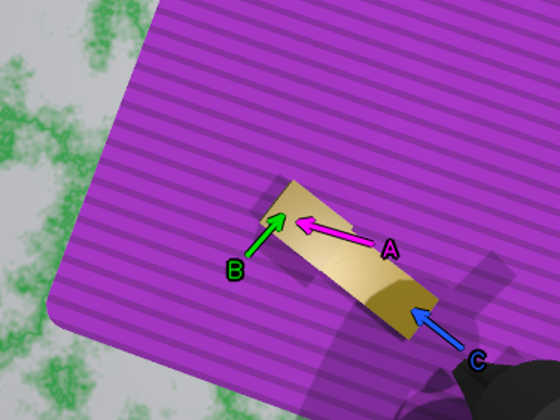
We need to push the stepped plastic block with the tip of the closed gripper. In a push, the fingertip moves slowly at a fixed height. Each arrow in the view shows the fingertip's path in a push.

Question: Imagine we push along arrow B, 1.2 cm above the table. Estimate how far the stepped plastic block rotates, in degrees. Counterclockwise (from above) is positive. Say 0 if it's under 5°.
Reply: -18
